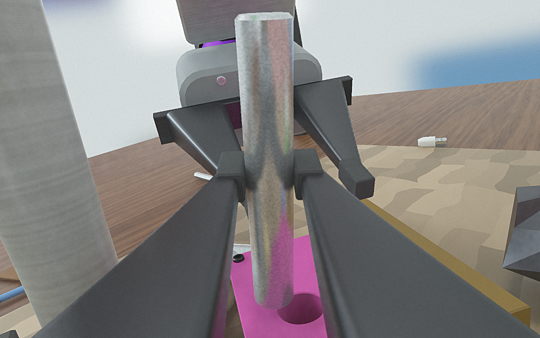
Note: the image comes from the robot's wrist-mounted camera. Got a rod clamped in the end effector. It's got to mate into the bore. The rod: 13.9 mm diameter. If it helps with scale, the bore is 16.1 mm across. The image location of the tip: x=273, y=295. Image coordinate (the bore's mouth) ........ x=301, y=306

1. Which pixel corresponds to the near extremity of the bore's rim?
x=305, y=322
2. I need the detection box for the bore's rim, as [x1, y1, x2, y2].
[278, 292, 324, 323]
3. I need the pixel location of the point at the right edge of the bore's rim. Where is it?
x=324, y=302
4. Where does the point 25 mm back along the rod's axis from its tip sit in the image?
x=271, y=237
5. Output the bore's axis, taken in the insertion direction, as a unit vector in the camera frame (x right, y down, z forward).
[0.17, 0.95, 0.27]
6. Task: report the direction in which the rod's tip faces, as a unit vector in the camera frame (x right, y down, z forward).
[0.03, 0.89, 0.45]
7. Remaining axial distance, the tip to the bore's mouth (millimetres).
5 mm
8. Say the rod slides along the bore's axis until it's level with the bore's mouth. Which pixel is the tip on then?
x=276, y=307
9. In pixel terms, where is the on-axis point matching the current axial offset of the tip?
x=299, y=295
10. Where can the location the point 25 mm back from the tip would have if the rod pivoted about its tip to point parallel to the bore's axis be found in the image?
x=261, y=231
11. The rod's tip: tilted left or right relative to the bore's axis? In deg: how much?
7 degrees left
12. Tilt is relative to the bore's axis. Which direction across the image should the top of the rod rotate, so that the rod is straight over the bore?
Left
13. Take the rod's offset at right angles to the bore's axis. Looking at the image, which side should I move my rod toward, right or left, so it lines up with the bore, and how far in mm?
Right, 9 mm
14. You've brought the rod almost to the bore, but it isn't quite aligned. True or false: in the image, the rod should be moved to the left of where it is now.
False
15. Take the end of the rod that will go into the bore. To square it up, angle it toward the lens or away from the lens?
Toward the lens
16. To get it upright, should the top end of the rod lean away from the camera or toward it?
away
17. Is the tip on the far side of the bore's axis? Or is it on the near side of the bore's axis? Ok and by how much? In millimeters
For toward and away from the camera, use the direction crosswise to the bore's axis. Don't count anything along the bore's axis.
3 mm to the far side
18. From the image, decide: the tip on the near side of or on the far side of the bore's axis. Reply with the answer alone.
Far side
